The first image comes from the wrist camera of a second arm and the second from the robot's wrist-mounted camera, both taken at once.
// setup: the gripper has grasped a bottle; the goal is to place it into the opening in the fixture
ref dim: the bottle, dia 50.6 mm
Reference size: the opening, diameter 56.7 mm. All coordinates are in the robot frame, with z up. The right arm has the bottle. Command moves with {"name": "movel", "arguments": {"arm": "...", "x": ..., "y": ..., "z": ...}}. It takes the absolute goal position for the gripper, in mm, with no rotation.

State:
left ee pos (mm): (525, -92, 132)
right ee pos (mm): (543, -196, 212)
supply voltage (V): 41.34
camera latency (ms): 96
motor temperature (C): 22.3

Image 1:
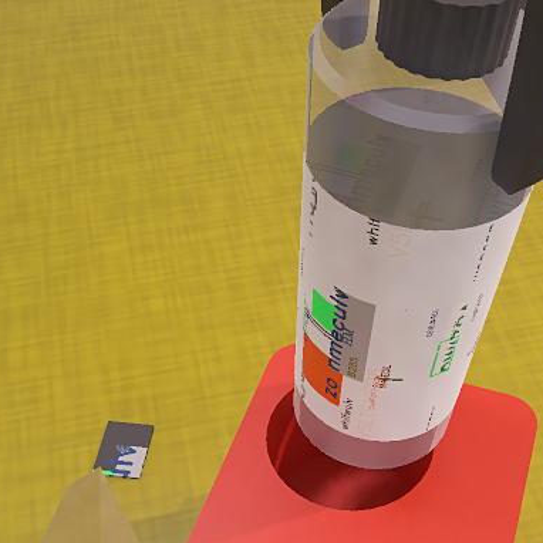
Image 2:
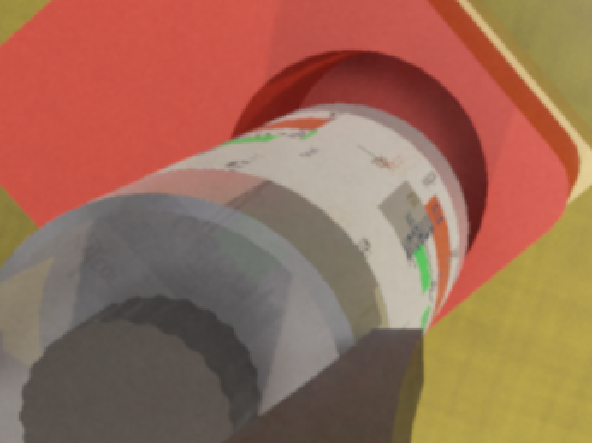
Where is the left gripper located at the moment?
(525, -92, 132)
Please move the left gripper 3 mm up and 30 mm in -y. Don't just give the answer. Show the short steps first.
Now at (525, -92, 132)
Move by (0, -30, 3)
x: 525 + 0 = 525
y: -92 - 30 = -122
z: 132 + 3 = 135
Answer: {"name": "movel", "arguments": {"arm": "left", "x": 525, "y": -122, "z": 135}}
